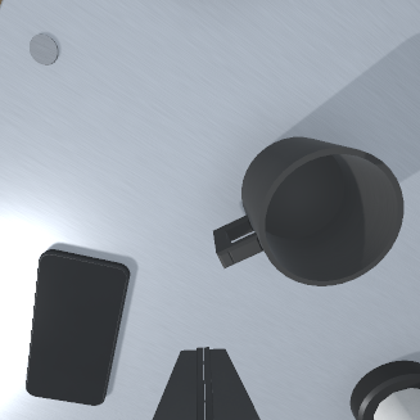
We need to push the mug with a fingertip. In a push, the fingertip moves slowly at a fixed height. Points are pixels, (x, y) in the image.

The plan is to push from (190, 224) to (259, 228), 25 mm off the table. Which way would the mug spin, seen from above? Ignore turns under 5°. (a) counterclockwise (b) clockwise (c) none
a
